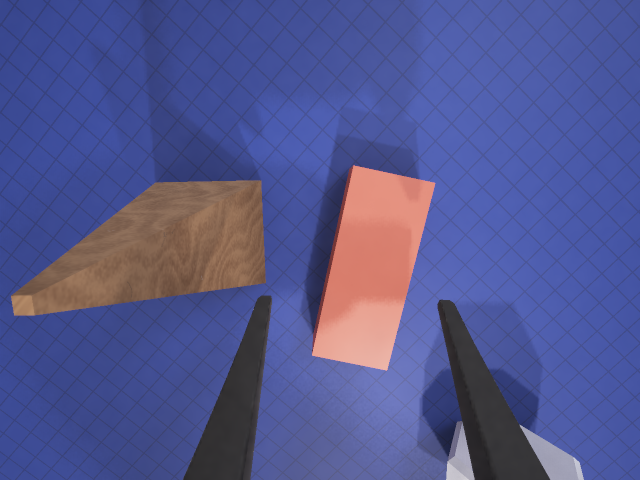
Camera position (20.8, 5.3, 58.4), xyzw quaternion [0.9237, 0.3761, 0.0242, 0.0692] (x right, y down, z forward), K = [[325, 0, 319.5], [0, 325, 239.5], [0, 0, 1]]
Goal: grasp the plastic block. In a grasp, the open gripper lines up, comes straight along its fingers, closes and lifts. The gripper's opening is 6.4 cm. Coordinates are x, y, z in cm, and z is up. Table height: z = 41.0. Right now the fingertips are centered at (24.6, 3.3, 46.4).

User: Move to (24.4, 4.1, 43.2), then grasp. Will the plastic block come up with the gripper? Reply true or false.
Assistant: true

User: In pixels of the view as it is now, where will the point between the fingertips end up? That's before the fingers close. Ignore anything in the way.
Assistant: (357, 263)

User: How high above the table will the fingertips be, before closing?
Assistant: 2.2 cm
